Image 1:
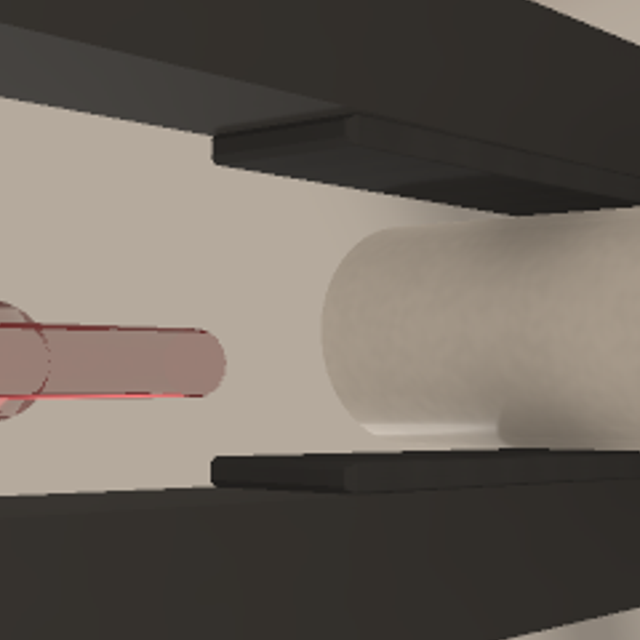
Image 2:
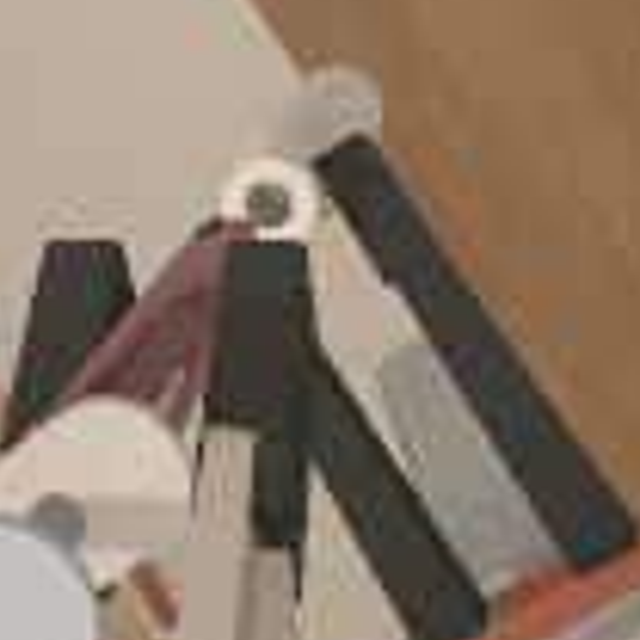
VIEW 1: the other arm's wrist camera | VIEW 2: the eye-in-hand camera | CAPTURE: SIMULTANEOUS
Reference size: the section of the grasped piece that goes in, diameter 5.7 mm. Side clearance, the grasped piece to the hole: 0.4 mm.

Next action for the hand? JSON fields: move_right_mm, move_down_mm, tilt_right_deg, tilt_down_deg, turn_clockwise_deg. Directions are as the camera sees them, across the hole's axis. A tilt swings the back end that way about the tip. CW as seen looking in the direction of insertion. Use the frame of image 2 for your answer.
{"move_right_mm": 1.3, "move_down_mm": -0.5, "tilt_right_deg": -1, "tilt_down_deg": 0, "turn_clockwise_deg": 0}
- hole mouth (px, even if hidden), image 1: (411, 336)
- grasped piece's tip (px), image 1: (195, 363)
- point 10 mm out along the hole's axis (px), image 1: (297, 338)
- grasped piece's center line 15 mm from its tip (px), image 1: (62, 361)
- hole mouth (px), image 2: (269, 205)
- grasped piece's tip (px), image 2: (238, 236)
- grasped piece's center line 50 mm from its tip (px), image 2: (174, 336)
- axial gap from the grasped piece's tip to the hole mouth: 20 mm
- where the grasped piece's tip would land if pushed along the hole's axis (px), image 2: (259, 209)
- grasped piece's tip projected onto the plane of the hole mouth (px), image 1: (414, 360)

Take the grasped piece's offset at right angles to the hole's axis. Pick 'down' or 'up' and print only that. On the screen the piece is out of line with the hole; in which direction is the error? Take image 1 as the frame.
down

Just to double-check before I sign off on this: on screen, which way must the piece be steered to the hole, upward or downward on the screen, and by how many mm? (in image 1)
Upward, 1 mm
